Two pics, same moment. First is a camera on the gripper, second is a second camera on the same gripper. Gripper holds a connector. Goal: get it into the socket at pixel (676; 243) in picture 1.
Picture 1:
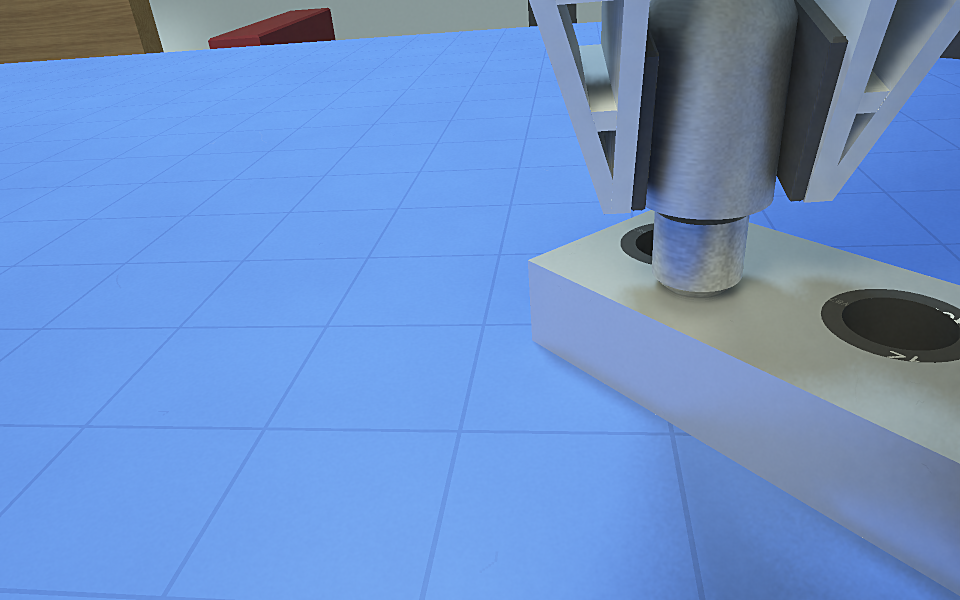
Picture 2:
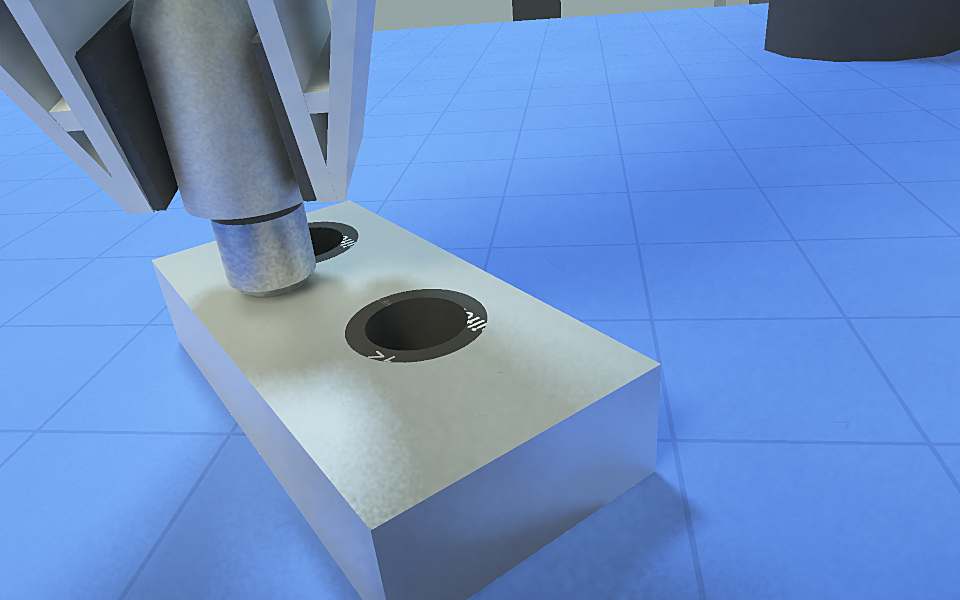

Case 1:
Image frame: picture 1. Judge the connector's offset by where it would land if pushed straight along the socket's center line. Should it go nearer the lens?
No
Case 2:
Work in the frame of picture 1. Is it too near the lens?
Yes
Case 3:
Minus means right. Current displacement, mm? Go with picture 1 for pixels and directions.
-3.3 mm
